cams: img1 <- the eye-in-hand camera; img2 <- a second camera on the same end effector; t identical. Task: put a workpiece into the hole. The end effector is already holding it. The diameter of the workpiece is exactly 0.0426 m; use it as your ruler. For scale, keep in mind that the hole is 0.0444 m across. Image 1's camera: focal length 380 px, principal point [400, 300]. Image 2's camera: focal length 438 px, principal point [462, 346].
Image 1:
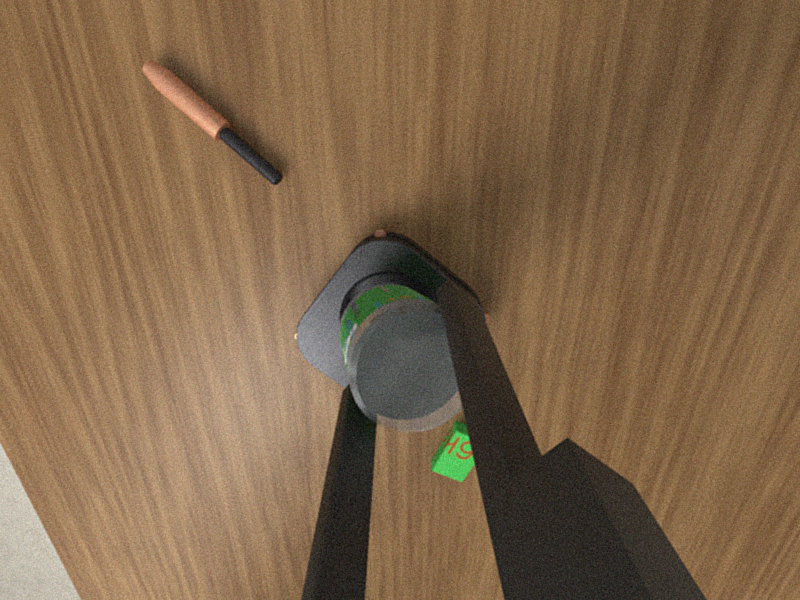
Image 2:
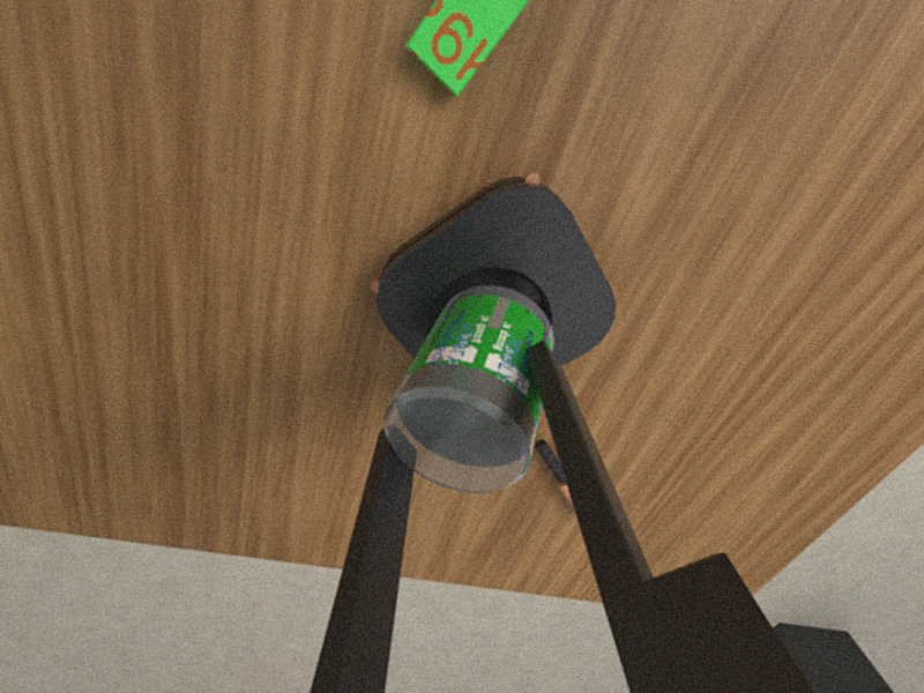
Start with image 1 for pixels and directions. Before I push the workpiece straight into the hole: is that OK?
Not yet. Swing the workpiece's rear end 13° left and 16° to the far side, pivoting on its leading end. Shift the workpiece 0.8 mm right and 1.6 mm to the near side. Then push it straight in.
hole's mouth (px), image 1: [390, 320]
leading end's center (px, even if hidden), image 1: [386, 329]
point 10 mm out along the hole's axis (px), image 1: [388, 330]
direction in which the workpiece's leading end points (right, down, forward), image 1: [-0.21, -0.16, 0.96]
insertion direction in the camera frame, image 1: [0.07, -0.38, 0.92]
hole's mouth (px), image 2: [490, 326]
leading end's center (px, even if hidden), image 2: [496, 333]
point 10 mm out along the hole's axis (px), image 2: [493, 339]
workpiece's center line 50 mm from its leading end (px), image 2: [458, 434]
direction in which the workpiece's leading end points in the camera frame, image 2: [0.28, -0.60, 0.75]
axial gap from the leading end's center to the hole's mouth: 7.0 mm
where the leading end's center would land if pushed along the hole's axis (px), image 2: [493, 324]
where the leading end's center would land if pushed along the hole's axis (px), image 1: [388, 322]
